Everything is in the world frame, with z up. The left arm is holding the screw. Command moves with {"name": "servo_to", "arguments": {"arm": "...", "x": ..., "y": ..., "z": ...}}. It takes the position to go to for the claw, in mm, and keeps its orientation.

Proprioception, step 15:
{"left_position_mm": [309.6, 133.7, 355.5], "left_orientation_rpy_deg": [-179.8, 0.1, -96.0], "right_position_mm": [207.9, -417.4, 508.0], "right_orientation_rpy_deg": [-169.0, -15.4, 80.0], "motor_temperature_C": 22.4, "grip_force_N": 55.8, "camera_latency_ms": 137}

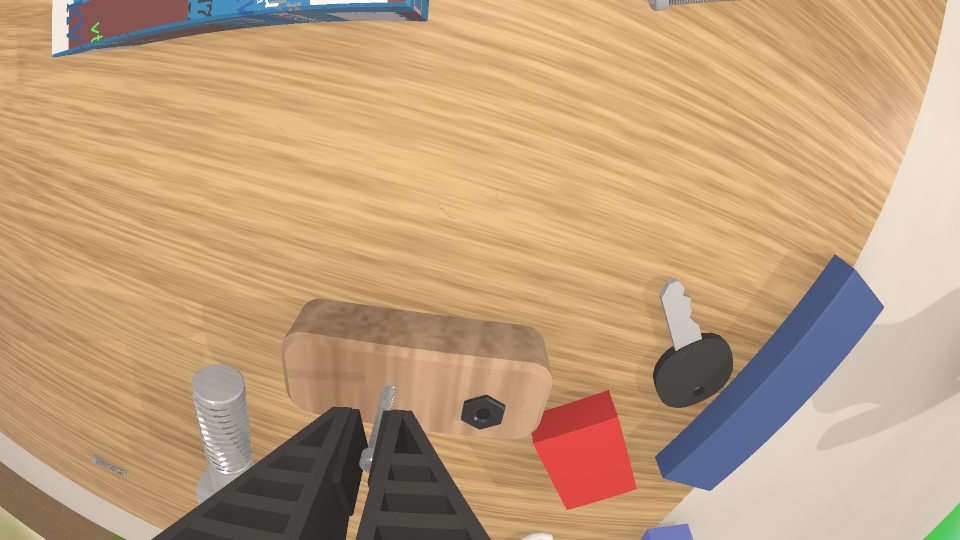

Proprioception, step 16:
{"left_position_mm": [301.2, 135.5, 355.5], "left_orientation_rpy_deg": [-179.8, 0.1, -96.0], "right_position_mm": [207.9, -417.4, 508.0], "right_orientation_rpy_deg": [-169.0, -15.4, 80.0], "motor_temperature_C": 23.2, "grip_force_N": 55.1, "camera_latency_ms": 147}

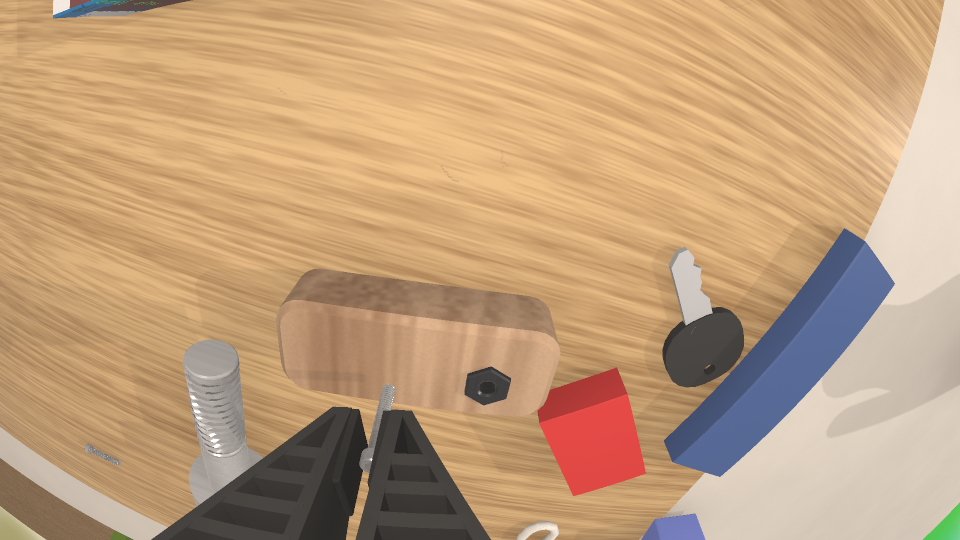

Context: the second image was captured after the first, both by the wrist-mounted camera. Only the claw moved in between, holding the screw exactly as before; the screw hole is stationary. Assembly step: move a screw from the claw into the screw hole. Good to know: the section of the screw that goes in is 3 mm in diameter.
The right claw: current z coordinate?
508.0 mm
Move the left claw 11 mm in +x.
{"name": "servo_to", "arguments": {"arm": "left", "x": 312.2, "y": 135.5, "z": 355.5}}
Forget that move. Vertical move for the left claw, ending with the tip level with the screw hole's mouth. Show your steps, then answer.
Now at [301.2, 135.5, 355.5]
Move by [0.0, 0.0, -2.3]
x: 301.2 + 0.0 = 301.2
y: 135.5 + 0.0 = 135.5
z: 355.5 - 2.3 = 353.2
=> {"name": "servo_to", "arguments": {"arm": "left", "x": 301.2, "y": 135.5, "z": 353.2}}
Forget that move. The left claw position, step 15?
[309.6, 133.7, 355.5]
